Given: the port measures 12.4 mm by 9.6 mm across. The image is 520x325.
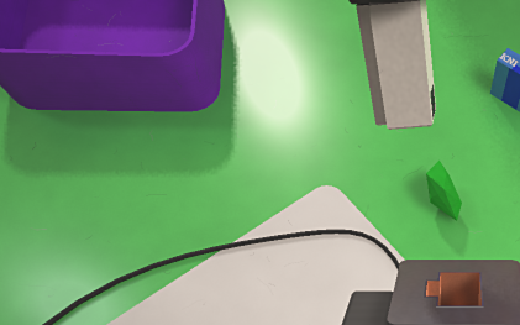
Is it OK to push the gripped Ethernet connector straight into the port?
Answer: Not yet. Swing the gripped Ethernet connector's rear end 4° right, pivoting on its tip. Move the gripped Ethernet connector 6.9 mm right and 6.2 mm to the near side. Then guide it straight in.
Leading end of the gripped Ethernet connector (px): [413, 119]
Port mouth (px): [459, 288]
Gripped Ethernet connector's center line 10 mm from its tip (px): [404, 42]
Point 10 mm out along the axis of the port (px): [459, 234]
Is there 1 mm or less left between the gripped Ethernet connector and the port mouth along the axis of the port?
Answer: No
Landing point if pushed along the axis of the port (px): [421, 273]
